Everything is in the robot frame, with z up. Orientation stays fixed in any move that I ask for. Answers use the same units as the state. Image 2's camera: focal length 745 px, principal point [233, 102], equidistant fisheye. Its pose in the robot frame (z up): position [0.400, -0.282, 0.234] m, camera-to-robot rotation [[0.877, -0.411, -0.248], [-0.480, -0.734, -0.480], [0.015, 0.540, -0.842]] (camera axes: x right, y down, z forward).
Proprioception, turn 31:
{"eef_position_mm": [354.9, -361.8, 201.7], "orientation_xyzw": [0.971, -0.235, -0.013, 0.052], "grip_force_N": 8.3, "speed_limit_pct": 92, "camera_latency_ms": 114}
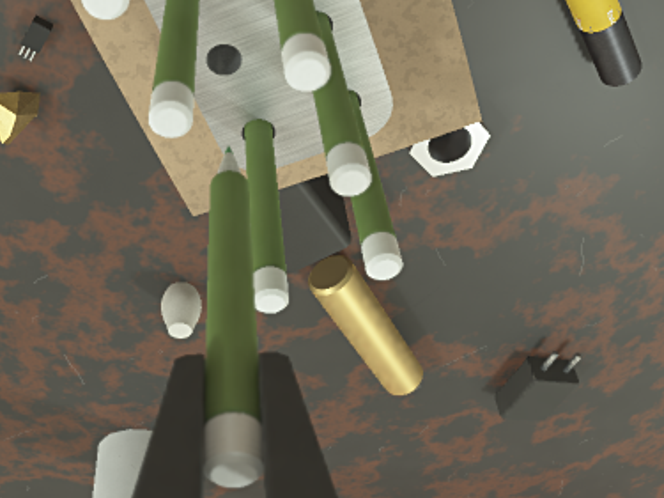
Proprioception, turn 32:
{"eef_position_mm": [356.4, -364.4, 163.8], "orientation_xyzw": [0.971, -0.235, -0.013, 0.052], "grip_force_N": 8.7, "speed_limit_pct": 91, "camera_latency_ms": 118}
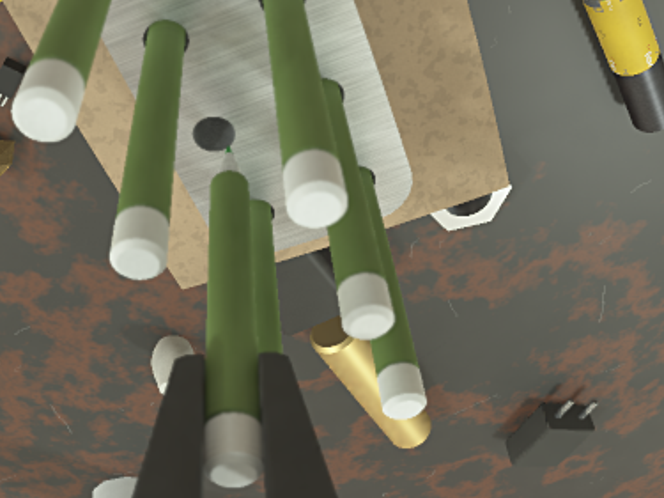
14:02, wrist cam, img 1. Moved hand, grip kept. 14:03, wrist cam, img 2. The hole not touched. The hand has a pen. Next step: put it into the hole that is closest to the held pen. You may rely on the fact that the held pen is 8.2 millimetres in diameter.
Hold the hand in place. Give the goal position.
[356.4, -364.4, 163.8]
